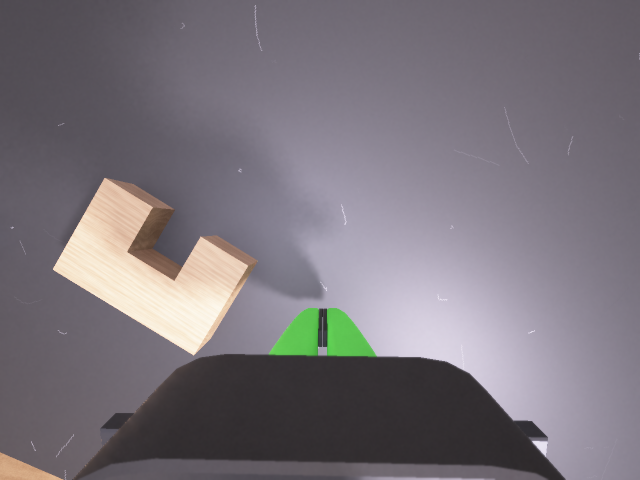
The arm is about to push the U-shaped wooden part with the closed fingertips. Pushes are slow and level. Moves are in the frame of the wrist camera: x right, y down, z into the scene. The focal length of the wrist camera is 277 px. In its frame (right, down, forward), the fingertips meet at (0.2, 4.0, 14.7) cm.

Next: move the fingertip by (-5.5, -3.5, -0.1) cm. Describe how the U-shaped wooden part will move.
It slides, and turns counterclockwise by about 20° (seen from above).

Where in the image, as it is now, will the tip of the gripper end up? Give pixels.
(219, 248)

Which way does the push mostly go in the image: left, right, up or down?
left
